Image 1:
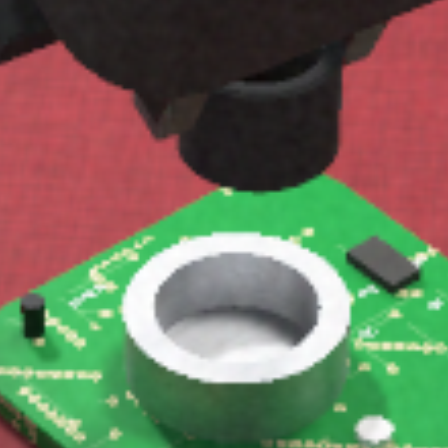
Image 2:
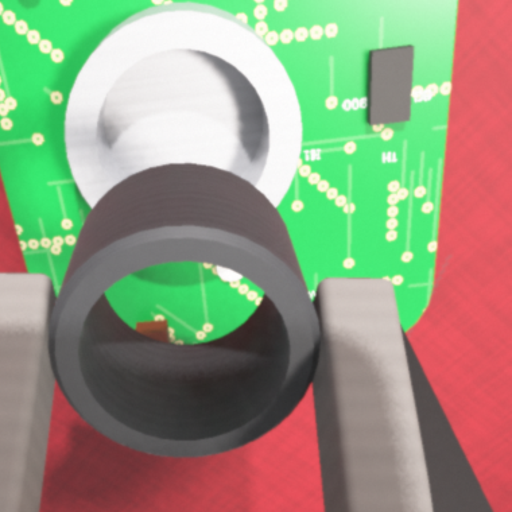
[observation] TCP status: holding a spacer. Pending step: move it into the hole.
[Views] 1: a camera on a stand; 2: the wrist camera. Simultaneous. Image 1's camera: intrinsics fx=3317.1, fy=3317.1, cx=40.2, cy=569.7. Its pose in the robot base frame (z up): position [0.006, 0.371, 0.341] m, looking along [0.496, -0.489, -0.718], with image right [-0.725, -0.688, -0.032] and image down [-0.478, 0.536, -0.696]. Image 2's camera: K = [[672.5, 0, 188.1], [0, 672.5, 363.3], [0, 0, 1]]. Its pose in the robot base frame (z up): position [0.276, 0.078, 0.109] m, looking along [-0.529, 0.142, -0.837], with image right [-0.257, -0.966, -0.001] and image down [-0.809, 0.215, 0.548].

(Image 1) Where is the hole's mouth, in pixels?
(236, 306)
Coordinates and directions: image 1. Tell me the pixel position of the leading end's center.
(258, 141)
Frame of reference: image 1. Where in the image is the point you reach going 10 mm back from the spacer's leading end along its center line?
(259, 84)
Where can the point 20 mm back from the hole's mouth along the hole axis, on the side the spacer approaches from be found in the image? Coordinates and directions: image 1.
(238, 203)
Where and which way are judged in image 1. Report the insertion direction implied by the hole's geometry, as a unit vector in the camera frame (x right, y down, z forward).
[0.03, 0.70, 0.72]
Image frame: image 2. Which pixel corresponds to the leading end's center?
(184, 272)
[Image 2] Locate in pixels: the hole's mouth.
(183, 143)
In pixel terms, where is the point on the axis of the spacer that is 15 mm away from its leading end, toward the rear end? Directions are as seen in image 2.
(184, 346)
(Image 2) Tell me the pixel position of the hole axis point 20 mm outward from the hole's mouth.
(181, 189)
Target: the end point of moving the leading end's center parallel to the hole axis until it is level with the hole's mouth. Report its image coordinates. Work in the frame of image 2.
(185, 172)
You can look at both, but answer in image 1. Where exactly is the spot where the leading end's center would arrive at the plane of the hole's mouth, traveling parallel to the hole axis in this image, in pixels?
(254, 321)
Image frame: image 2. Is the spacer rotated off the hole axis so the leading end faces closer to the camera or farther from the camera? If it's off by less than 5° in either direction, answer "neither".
neither
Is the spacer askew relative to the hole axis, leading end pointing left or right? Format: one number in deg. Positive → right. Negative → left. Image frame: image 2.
0
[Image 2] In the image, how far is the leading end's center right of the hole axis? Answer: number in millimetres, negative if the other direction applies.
0
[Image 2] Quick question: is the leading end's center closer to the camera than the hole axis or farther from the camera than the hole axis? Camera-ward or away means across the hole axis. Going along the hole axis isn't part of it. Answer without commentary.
Farther
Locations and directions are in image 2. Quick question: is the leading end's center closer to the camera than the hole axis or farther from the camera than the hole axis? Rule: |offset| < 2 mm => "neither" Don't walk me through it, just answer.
Farther
